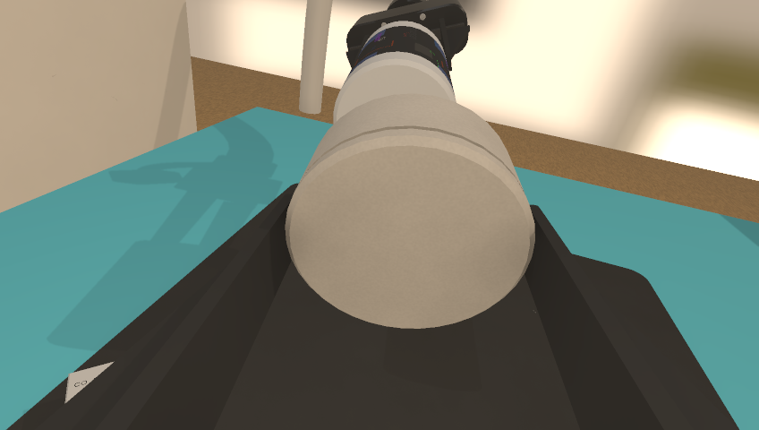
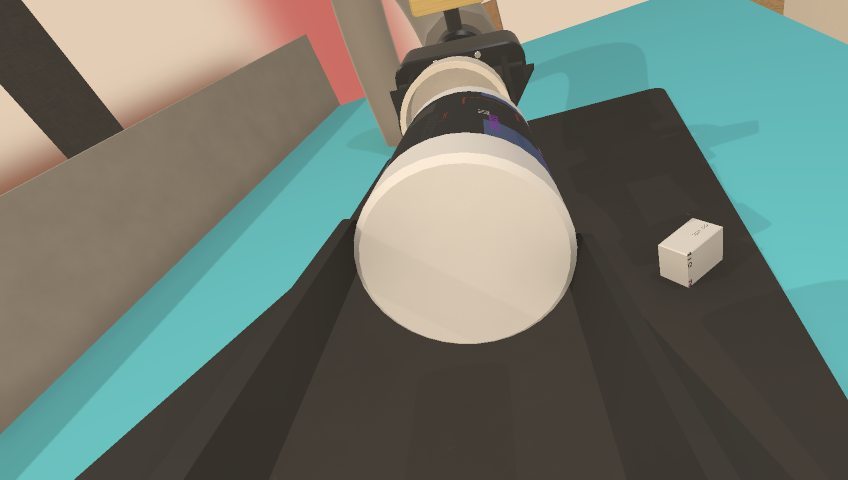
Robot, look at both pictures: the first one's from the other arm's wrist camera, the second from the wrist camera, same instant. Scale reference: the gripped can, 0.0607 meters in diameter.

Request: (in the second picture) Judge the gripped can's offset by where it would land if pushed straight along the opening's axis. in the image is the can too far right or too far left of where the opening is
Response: too far right
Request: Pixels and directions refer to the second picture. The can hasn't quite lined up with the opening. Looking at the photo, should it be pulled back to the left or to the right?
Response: It should be pulled back to the left.
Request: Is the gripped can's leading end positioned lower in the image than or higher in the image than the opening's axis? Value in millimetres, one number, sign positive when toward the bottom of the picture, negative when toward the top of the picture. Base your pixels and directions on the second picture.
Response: -0.4
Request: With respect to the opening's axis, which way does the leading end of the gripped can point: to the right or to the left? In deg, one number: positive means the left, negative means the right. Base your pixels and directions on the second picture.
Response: 0
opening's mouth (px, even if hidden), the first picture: (408, 193)
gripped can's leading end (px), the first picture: (394, 126)
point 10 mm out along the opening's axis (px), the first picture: (409, 178)
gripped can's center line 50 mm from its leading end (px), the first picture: (399, 92)
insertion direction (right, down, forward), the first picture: [-0.09, 0.59, -0.80]
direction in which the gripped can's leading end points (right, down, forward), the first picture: [-0.08, 0.59, -0.81]
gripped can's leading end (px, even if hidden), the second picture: (467, 151)
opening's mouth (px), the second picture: (455, 122)
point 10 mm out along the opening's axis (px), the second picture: (455, 126)
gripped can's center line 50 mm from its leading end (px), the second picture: (465, 190)
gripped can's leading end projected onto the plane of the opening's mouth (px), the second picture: (469, 121)
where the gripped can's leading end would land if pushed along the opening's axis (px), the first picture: (384, 195)
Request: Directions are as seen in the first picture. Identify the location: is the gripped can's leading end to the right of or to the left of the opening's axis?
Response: left
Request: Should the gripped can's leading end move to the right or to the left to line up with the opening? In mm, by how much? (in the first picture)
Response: right, 8.2 mm
